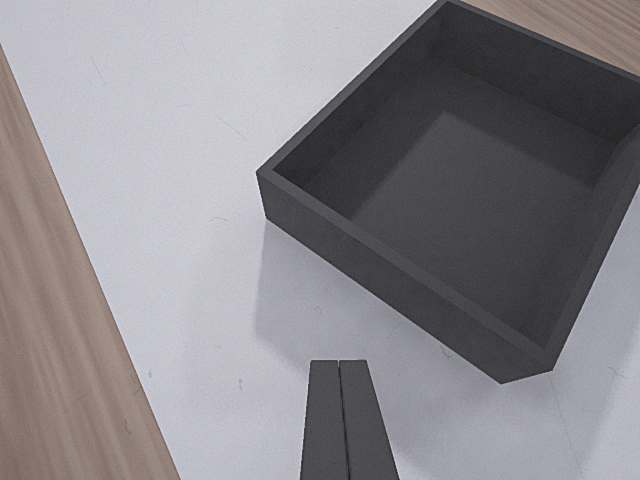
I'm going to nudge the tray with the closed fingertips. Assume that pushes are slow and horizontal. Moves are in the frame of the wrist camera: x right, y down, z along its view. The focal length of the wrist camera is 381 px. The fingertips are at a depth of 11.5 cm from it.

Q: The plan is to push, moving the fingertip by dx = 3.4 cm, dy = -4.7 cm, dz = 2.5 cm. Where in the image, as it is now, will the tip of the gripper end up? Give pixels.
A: [426, 223]

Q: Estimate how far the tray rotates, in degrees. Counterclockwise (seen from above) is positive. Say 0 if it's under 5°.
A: 0
